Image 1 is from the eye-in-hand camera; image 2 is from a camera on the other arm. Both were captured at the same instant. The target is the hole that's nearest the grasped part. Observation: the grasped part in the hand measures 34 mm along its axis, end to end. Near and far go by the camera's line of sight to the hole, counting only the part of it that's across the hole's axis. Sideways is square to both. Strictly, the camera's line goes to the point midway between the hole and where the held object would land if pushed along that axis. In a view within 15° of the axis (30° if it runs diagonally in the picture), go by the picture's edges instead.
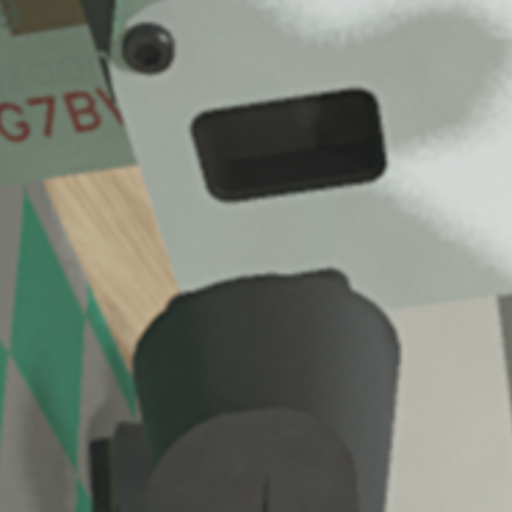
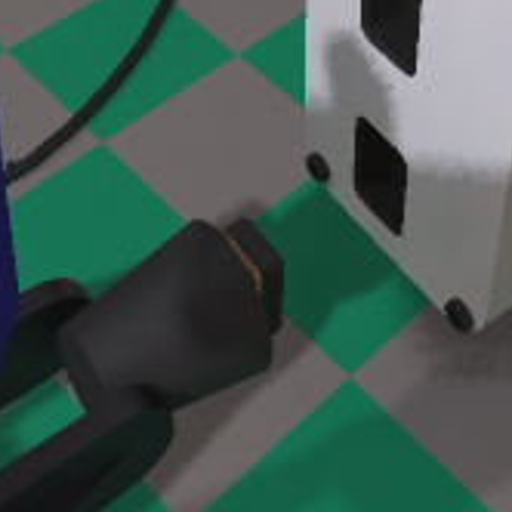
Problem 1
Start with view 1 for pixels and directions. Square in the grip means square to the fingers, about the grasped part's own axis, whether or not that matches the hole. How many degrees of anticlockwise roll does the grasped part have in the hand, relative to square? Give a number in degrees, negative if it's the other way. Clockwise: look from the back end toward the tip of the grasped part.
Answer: 0

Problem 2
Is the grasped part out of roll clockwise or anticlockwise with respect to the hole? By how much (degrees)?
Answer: 0°

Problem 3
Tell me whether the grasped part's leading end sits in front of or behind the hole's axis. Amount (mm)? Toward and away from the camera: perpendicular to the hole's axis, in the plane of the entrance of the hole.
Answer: 2.2 mm behind

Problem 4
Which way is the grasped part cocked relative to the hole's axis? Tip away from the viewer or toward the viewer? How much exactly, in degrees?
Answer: 0°
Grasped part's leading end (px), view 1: (263, 316)
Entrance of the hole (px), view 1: (290, 147)
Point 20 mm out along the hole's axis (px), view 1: (293, 259)
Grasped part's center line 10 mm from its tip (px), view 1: (267, 382)
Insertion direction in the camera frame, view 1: [-0.02, -0.78, 0.62]
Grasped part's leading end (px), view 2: (263, 273)
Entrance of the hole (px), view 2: (379, 176)
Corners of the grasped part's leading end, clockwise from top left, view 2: (245, 214), (284, 259), (281, 331), (244, 285)
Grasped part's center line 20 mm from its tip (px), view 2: (162, 335)
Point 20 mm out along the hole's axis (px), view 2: (290, 233)
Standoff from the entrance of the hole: 26.8 mm
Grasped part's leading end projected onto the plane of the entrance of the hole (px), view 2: (384, 195)
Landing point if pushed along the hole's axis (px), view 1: (262, 162)
